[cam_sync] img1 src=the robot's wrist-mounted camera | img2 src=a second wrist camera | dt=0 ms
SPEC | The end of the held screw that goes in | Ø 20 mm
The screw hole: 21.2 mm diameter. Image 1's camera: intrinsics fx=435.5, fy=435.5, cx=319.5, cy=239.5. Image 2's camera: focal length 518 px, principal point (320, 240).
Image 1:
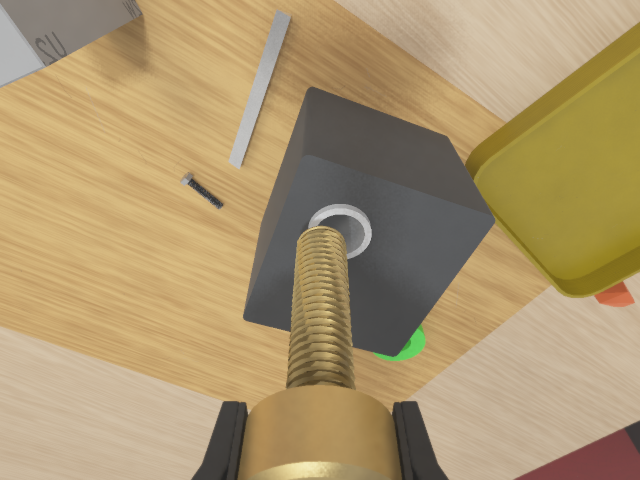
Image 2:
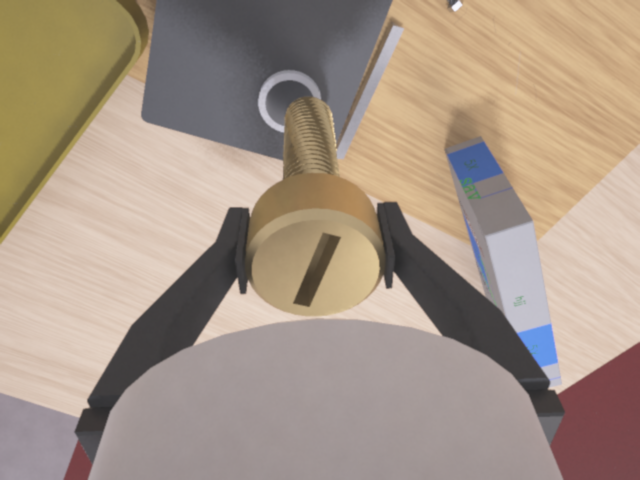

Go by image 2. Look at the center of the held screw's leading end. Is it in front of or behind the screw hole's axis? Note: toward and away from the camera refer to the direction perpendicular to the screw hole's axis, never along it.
Behind
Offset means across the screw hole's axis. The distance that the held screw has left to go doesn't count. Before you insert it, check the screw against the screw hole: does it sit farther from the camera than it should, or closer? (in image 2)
Farther
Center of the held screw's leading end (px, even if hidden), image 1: (321, 244)
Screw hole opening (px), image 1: (339, 235)
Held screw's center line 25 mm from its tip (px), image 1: (321, 287)
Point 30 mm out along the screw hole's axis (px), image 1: (342, 283)
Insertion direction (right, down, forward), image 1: [0.00, -0.60, 0.80]
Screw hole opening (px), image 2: (290, 104)
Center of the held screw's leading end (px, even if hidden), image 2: (308, 117)
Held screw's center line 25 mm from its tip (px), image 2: (309, 145)
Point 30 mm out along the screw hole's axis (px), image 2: (289, 135)
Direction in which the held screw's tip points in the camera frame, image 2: [-0.04, -0.61, 0.79]
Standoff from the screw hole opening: 0.0094 m
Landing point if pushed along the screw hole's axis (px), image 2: (308, 108)
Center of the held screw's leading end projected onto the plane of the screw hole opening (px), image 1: (321, 230)
